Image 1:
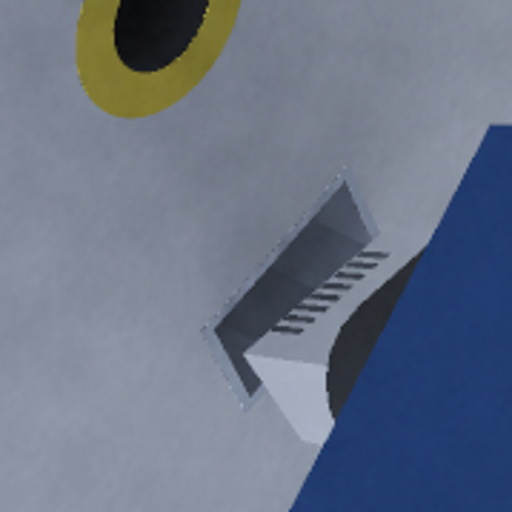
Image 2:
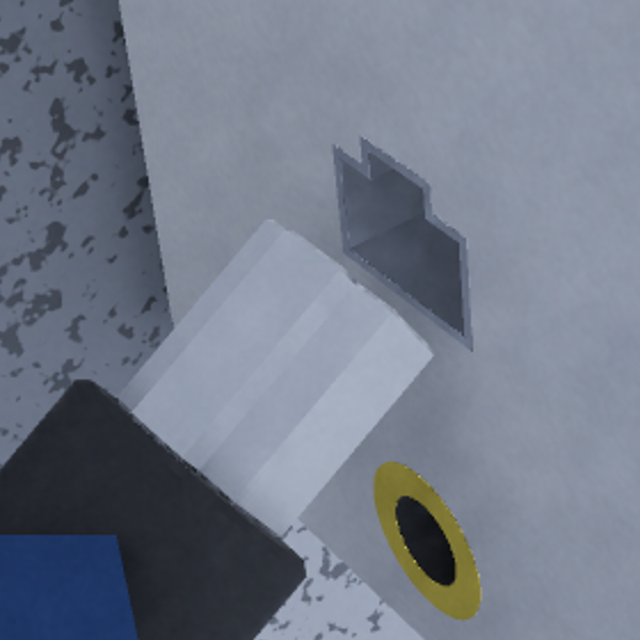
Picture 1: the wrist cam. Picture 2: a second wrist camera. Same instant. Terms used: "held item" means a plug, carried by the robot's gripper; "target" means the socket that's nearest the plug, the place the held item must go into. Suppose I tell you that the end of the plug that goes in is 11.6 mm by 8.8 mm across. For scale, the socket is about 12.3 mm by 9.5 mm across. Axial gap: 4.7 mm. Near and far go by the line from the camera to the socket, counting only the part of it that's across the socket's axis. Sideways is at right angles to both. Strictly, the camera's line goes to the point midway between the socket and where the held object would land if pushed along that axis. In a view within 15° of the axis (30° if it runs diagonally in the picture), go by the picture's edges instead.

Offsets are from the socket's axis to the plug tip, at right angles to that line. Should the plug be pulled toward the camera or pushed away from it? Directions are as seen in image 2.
pushed
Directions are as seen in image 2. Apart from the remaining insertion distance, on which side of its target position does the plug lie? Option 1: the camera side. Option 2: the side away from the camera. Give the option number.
1
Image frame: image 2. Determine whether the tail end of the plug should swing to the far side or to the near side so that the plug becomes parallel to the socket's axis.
Near side
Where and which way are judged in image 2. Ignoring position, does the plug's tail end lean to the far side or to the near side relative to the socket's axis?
Far side
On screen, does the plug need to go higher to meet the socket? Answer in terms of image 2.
Yes
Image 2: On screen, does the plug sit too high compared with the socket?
No
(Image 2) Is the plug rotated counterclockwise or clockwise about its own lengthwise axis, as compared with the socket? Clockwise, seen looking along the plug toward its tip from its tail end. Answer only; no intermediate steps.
Clockwise
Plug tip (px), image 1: (342, 333)
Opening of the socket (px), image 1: (297, 288)
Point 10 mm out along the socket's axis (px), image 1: (421, 351)
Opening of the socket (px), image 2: (401, 245)
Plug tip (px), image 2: (351, 283)
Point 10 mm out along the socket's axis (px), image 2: (269, 310)
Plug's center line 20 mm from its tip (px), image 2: (143, 531)
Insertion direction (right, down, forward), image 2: [0.85, -0.41, 0.32]
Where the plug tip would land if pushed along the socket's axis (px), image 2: (413, 253)
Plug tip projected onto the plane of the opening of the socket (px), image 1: (285, 304)
